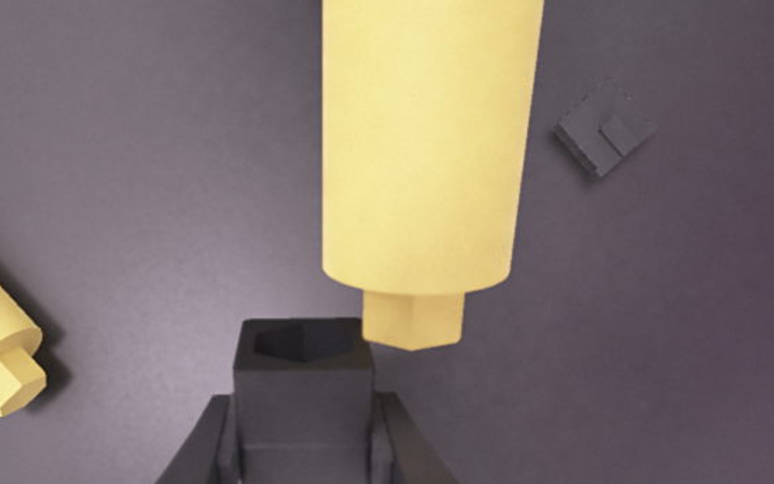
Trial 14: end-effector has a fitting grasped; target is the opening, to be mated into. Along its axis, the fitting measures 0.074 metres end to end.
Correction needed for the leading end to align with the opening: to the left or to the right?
left

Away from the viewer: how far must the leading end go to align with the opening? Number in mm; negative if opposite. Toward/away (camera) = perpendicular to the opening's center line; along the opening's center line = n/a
-4.0

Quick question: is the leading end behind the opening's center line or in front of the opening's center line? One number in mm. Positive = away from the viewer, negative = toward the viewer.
4.0

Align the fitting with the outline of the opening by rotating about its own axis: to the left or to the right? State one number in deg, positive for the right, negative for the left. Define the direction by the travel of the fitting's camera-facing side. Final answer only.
7.8

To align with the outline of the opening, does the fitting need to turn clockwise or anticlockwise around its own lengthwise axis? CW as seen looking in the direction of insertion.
anticlockwise

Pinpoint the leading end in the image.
(410, 331)

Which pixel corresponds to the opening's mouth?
(303, 341)

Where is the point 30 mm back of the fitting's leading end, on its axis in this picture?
(425, 85)

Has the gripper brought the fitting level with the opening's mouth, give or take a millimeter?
yes

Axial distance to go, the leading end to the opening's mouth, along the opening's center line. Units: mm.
0.1 mm

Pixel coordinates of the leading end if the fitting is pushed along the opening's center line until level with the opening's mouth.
(410, 332)
